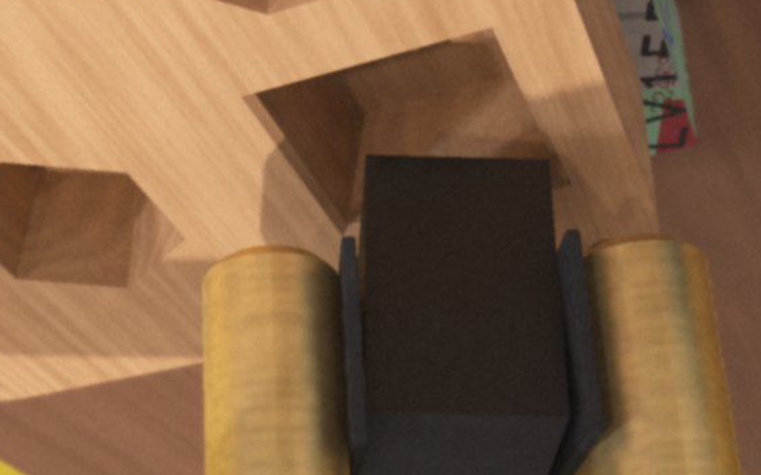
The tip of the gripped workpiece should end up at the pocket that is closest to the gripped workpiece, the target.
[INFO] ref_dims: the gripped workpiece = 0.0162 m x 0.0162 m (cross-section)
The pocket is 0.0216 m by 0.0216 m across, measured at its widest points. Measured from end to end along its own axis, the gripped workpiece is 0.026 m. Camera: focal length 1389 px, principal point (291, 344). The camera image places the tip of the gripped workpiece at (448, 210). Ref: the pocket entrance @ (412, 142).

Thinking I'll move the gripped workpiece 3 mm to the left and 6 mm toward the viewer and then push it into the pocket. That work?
No. Turn the gripped workpiece 24 deg anticlockwise, as seen from its rear end. Then make that move, and slide it straight in.

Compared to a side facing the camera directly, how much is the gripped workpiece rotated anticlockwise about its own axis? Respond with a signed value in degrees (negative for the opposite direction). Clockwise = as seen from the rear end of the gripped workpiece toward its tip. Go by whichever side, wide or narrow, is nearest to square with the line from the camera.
-7

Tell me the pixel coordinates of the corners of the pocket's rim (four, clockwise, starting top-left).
(253, 100), (492, 34), (561, 182), (347, 231)

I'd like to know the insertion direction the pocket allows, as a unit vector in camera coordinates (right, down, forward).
[0.03, -0.86, 0.50]

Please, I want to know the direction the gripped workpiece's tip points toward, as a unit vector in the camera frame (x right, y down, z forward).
[0.03, -0.86, 0.50]
